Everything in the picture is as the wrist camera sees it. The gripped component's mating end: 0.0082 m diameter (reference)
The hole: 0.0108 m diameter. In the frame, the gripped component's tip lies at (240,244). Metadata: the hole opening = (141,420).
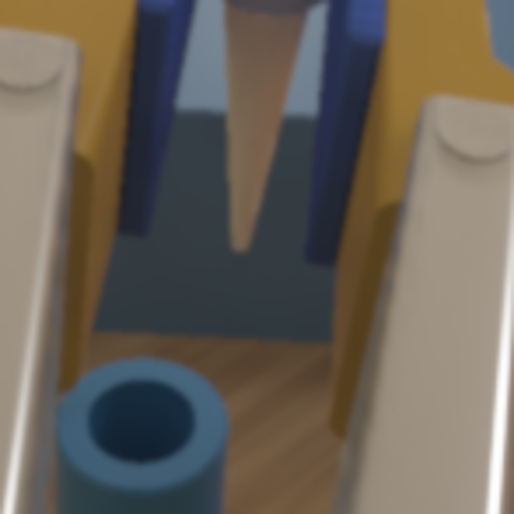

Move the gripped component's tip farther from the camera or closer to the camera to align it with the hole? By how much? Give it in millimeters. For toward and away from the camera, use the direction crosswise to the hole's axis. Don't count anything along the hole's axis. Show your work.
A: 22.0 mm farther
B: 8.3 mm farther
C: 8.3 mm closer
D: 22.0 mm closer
Tip at (240,244), hole at (141,420)
Gap along the axis ≈ 15.1 mm
Pushed straight in, it lands at (232,361)
Its miss has a component of 62.5 px farther from the camera
Scale that way ≈ 7.52 px/mm
Offset = 62.5 / 7.52 = 8.3 mm
Final answer: C

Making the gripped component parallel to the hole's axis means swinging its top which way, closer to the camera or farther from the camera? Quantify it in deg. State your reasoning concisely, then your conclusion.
If it were straight, the gripped component would be seen about 50° from end-on
It's seen about 43° from end-on
Its top leans 50 - 43 = 7° closer to the camera, so its tip points farther from the camera
Final answer: Farther, 7°
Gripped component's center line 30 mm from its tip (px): (266,5)
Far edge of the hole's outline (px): (145,379)
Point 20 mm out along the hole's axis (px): (147,258)
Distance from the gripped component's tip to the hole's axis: 12.1 mm
